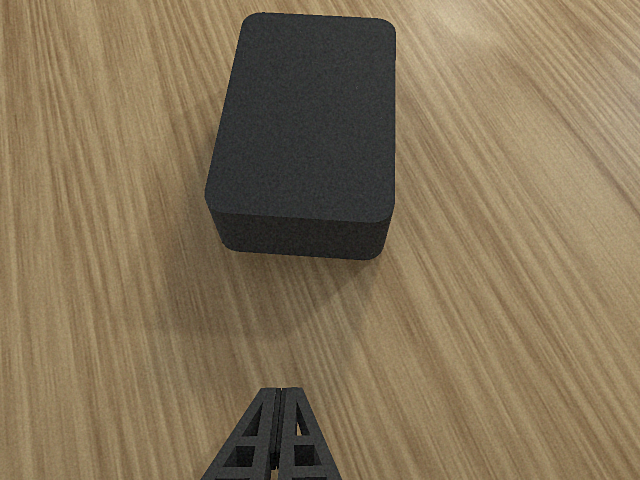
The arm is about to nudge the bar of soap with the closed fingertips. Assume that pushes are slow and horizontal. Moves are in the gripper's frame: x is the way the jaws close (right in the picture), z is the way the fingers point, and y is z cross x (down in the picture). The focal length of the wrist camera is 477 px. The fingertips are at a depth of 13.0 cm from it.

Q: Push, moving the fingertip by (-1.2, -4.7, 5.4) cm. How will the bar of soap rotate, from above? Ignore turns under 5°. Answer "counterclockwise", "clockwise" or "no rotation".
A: clockwise

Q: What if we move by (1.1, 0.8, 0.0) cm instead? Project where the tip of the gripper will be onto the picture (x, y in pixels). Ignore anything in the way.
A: (322, 418)
